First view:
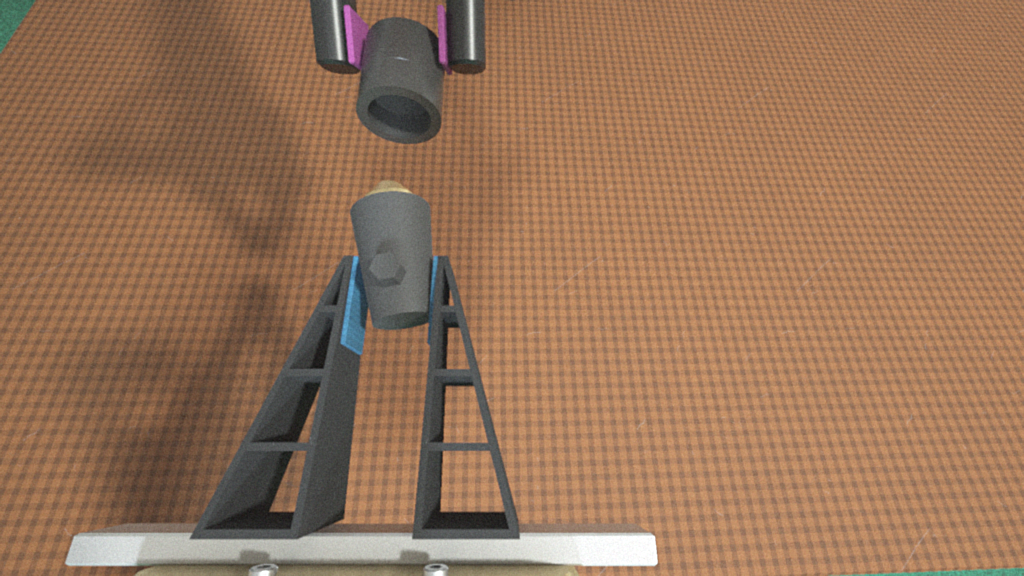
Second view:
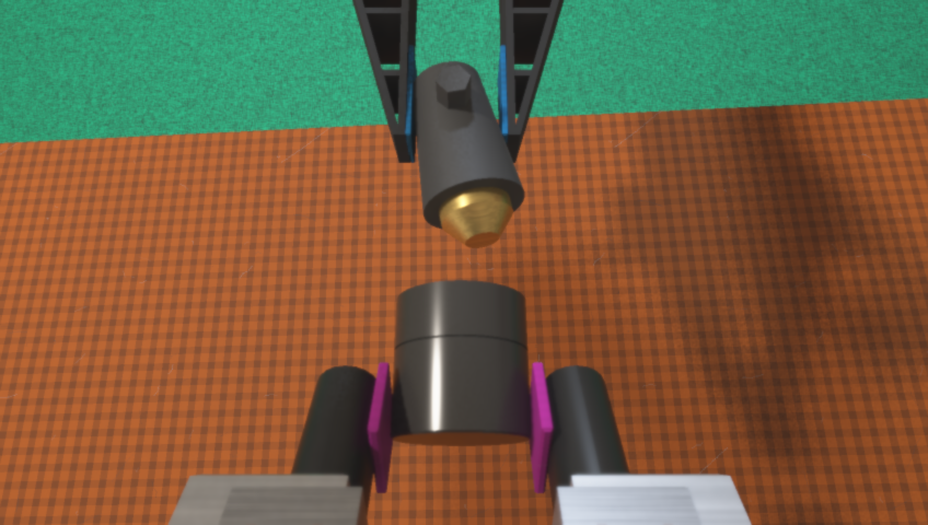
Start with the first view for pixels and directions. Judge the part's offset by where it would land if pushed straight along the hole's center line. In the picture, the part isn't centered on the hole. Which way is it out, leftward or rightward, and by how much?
Leftward, 1.2 mm
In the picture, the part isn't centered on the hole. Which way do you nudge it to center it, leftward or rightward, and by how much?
Rightward, 1.2 mm
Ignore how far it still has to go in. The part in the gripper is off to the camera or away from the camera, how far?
Away from the camera, 10.8 mm.
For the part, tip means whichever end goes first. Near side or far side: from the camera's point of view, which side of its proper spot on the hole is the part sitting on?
Far side
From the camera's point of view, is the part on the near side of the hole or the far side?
The far side.
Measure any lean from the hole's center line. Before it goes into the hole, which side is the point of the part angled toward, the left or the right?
It's angled toward the left.
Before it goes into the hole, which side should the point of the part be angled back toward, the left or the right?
It should be angled back toward the right.
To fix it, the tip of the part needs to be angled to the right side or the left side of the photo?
It needs to be angled to the right side.
